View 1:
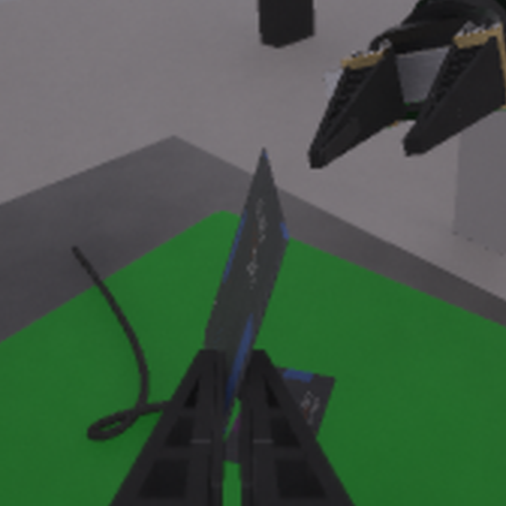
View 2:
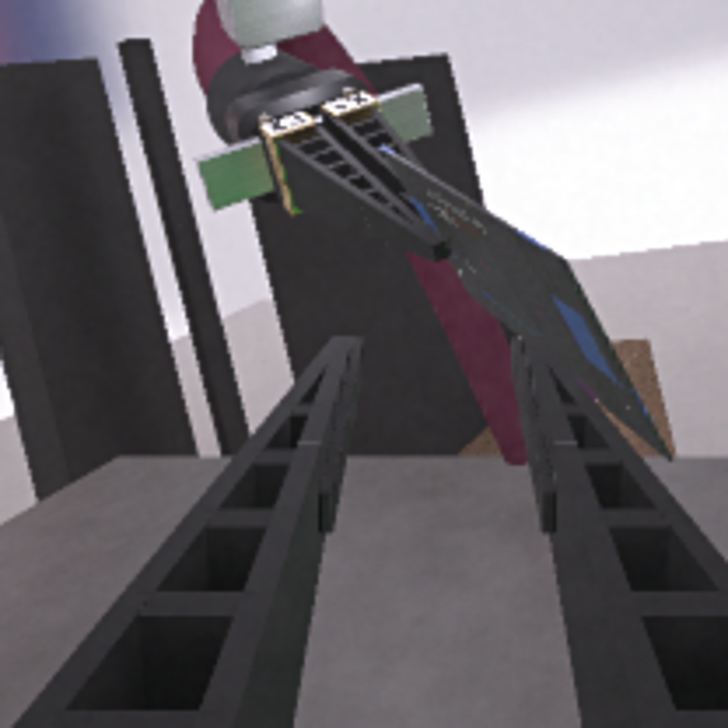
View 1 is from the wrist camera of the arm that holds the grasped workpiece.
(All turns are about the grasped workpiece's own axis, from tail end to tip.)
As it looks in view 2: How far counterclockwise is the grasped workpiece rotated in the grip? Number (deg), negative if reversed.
+17
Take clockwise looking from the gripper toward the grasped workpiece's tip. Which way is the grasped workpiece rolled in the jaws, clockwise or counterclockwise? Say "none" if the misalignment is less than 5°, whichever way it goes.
clockwise
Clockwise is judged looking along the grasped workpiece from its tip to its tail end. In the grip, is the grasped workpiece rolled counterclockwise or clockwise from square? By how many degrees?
counterclockwise, 17°
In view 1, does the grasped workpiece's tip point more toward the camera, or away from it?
away
